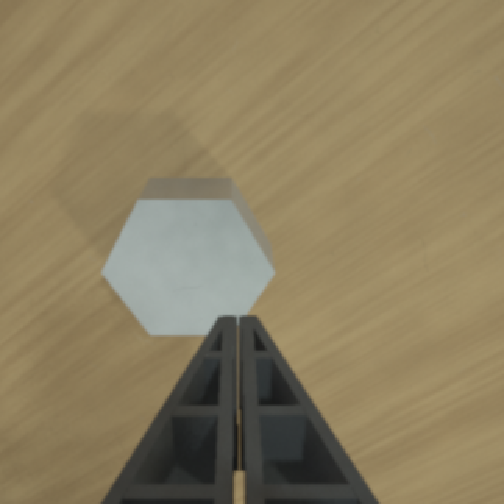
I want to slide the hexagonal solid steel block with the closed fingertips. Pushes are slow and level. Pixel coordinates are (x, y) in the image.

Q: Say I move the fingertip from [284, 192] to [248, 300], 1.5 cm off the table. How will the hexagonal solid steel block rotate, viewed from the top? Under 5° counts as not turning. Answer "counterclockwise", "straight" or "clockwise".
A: clockwise
